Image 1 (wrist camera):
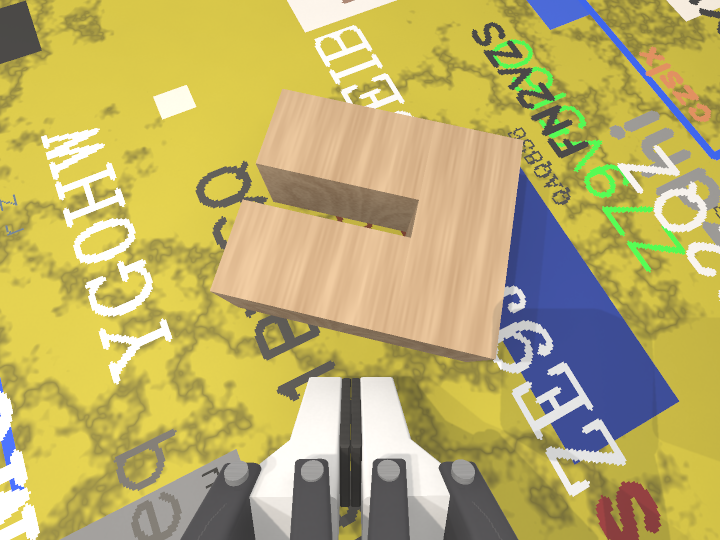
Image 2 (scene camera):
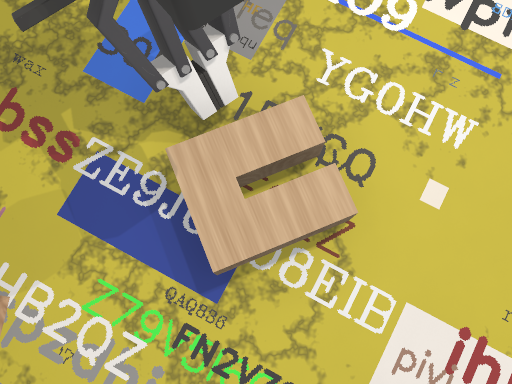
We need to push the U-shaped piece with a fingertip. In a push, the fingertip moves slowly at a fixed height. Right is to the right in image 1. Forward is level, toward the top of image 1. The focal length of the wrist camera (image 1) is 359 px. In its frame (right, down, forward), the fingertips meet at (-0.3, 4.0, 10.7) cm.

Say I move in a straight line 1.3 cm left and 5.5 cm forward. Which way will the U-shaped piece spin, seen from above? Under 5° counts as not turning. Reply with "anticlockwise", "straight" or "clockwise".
clockwise
